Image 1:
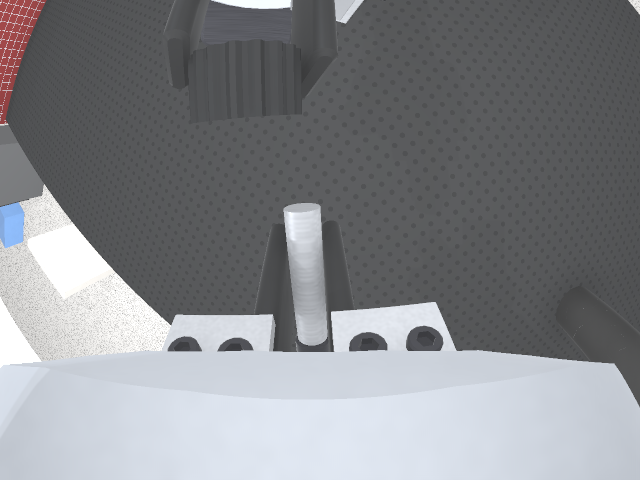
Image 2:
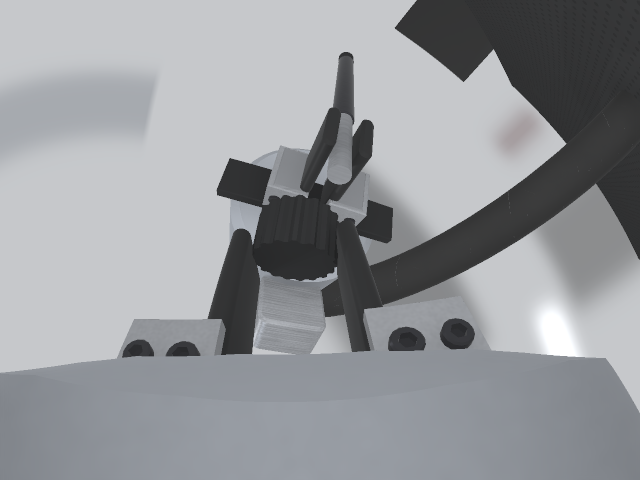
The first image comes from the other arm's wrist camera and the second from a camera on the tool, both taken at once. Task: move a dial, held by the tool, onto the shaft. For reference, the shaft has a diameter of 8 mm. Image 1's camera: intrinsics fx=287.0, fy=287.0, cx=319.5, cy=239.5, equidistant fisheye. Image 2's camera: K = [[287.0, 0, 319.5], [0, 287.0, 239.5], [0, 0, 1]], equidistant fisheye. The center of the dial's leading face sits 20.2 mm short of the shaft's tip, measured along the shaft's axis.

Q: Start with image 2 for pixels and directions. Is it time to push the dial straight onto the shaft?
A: No. Swing the dial's tail end 5° nearer to the camera, pivoting on its leading end. Move the dial 10 mm to the right and 1 mm nearer to the camera. Then push it straight on.
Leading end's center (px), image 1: (246, 117)
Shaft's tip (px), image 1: (301, 207)
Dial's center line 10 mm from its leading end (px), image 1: (244, 68)
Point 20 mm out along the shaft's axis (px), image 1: (295, 114)
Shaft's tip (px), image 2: (339, 175)
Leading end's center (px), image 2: (299, 220)
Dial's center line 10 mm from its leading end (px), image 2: (295, 252)
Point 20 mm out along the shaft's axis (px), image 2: (336, 222)
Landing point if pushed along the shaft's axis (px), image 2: (308, 173)
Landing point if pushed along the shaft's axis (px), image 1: (256, 214)

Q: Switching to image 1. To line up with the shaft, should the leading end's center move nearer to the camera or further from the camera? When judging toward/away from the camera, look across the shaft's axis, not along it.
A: Further

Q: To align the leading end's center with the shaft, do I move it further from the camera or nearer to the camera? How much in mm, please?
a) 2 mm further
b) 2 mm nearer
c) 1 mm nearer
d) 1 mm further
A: a
